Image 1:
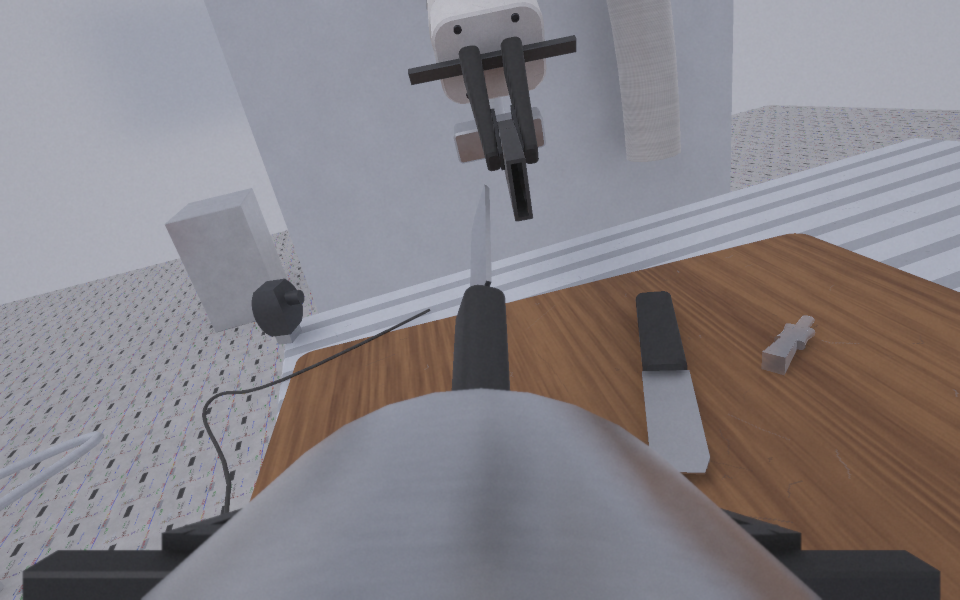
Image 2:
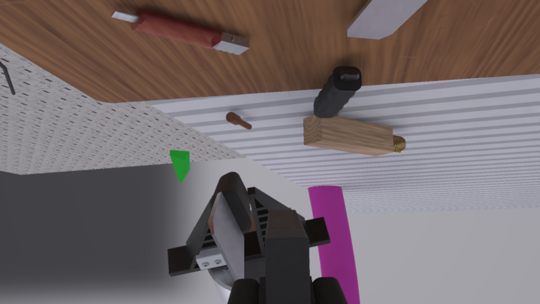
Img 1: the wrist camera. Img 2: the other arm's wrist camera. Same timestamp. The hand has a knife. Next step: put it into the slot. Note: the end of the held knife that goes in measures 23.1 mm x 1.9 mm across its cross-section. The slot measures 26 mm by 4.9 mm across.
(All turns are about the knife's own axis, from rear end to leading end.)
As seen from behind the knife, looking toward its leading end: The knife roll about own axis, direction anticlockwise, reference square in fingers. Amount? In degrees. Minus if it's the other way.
-15

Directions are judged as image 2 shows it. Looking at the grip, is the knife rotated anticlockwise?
yes

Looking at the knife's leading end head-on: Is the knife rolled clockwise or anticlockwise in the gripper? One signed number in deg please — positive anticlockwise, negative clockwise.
15

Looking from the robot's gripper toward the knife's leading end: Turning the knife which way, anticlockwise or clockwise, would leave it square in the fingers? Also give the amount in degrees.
15° anticlockwise
